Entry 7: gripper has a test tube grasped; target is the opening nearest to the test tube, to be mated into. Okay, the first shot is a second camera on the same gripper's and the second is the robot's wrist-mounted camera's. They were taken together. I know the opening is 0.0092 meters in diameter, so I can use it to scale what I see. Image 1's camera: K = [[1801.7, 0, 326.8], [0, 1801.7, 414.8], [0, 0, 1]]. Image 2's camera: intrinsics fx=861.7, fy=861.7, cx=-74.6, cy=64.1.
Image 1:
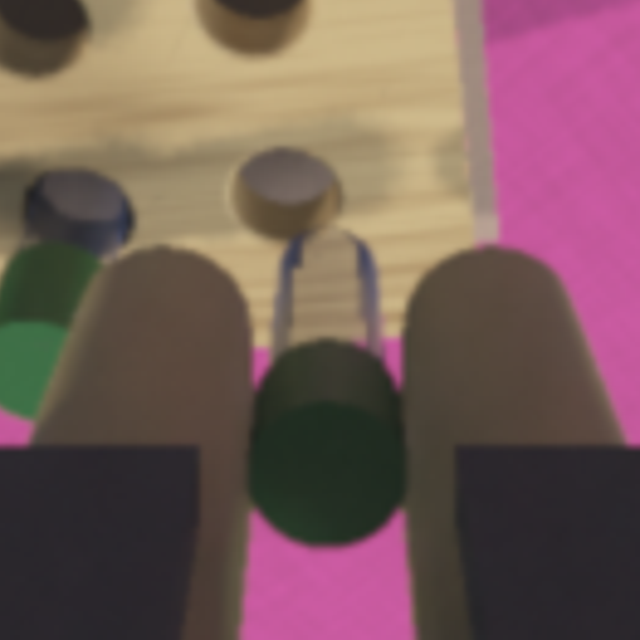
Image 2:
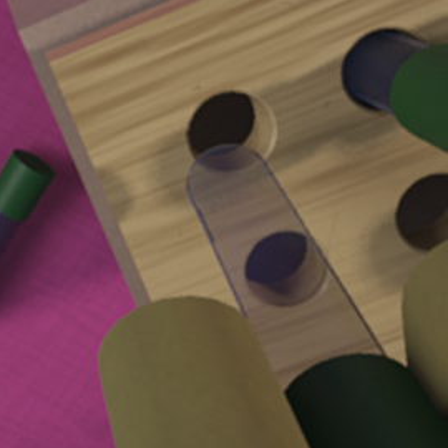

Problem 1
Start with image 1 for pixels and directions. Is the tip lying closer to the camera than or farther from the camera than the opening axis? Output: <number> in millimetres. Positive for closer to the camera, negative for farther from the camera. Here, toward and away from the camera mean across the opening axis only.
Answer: 0.5
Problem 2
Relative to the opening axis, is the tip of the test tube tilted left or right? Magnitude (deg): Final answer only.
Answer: 1° left
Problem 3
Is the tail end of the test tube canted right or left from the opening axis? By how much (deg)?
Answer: 1° right
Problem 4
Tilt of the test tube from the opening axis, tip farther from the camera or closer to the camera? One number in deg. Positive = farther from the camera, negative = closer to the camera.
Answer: 16
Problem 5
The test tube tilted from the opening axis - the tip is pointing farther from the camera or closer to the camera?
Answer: Farther
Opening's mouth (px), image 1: (284, 197)
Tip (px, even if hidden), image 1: (327, 272)
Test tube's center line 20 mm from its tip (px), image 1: (327, 362)
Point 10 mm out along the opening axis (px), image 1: (277, 264)
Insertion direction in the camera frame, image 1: [0.03, -0.62, 0.78]
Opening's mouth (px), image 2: (231, 132)
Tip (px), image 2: (224, 175)
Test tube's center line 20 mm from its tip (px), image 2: (301, 319)
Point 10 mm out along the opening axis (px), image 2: (260, 158)
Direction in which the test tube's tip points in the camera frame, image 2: [0.01, -0.45, 0.90]
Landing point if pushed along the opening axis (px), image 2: (196, 144)
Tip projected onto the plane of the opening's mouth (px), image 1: (331, 195)
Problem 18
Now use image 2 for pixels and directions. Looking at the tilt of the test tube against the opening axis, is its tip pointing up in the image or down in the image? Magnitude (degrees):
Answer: 16° up
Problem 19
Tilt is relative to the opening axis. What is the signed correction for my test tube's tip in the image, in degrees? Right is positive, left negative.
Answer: 3°
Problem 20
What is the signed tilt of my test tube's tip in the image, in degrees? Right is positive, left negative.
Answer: -3°
